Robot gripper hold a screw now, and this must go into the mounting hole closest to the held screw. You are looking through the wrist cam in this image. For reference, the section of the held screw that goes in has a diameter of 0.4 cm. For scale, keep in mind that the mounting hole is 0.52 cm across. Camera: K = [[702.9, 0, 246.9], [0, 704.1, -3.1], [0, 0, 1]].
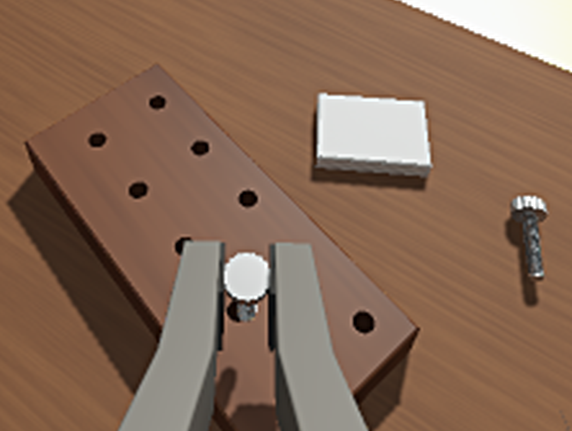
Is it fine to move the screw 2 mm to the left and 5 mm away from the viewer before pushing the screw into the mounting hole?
Not yet. Swing the screw's back end 4.1° away from the viewer, pivoting on its tip. Then make that move, and slide it straight in.
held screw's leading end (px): (246, 312)
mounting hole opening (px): (237, 310)
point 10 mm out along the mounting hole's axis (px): (237, 292)
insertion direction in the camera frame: [-0.01, 0.73, 0.69]
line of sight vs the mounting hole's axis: 22.5°
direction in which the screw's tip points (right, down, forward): [0.00, 0.67, 0.74]
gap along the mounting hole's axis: 11 mm
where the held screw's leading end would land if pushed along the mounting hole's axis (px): (246, 332)
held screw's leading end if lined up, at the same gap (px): (237, 290)
